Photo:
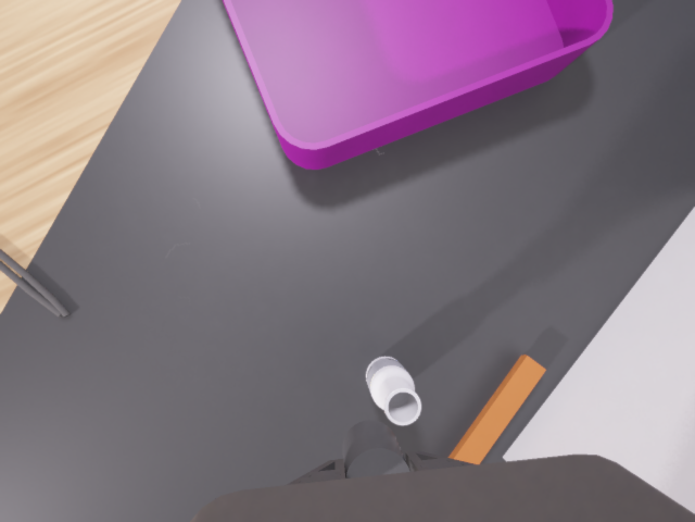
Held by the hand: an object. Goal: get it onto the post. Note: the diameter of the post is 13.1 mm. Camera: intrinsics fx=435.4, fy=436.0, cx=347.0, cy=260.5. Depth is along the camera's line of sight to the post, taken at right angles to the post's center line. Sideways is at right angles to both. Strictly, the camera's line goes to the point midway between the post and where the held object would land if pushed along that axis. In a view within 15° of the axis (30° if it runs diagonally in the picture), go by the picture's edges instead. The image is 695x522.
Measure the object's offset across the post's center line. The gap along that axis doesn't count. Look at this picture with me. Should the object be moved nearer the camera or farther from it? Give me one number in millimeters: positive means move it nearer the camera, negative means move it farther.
+5 mm

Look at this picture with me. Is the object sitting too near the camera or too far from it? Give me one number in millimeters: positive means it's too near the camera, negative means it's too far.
-5 mm

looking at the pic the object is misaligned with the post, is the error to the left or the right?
to the left

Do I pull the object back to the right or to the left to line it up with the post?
right

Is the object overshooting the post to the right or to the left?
left
